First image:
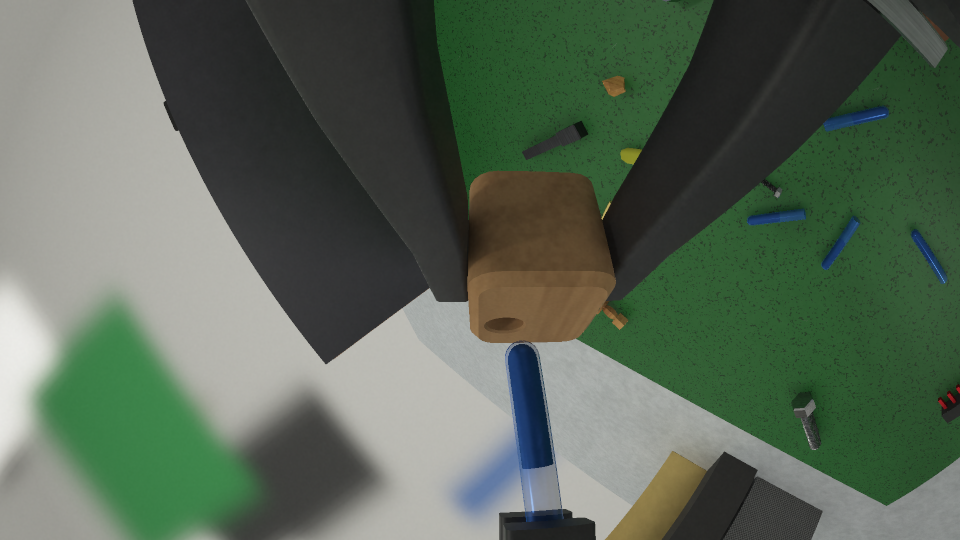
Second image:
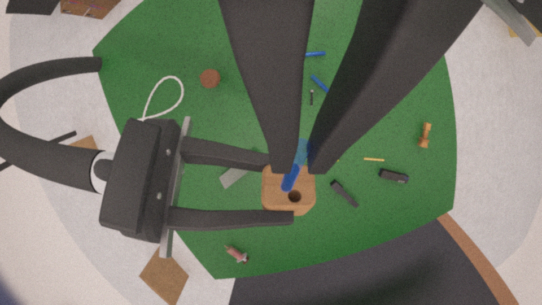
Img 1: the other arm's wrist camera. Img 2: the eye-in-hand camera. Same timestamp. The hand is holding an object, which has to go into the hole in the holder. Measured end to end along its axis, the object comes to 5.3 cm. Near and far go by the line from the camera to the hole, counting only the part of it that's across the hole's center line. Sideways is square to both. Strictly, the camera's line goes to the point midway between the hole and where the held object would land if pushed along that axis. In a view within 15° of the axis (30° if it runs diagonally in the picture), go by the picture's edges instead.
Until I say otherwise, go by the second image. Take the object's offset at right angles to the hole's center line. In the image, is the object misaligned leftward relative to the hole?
Yes

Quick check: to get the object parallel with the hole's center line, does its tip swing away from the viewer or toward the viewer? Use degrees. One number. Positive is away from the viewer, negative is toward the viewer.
8
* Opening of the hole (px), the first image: (504, 325)
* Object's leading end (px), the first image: (519, 341)
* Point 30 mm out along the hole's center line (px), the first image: (507, 440)
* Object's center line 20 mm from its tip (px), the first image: (532, 424)
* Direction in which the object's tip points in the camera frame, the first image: [-0.11, -0.89, 0.45]
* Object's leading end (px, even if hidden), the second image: (285, 189)
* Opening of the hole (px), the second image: (294, 195)
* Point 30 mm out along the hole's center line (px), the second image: (301, 182)
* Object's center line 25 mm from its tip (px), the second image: (291, 172)
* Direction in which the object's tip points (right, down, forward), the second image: [-0.09, 0.54, 0.84]
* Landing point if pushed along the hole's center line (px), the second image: (284, 191)
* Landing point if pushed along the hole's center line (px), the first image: (518, 314)

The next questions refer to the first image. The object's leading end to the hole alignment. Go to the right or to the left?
Left
